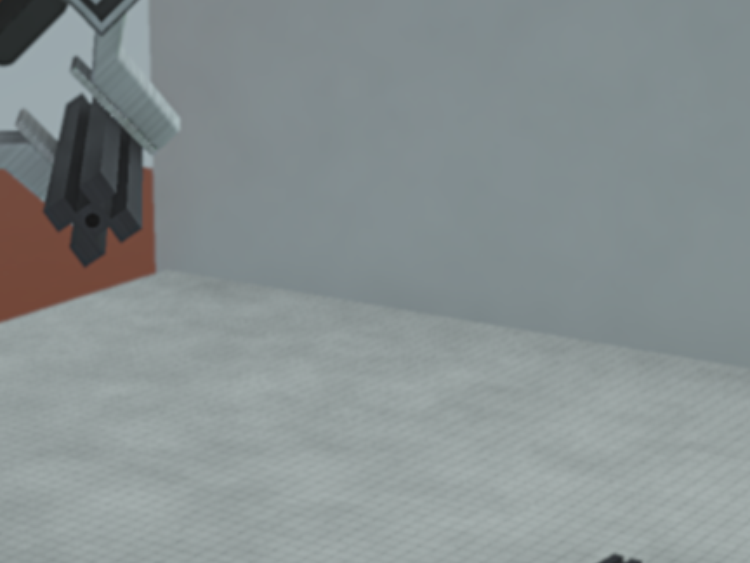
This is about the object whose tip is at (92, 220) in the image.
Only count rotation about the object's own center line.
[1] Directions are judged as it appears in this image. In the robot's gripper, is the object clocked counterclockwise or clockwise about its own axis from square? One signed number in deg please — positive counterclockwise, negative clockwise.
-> -9

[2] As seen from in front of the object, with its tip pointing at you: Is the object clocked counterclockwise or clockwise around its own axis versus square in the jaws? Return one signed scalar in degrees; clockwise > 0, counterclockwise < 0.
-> 9
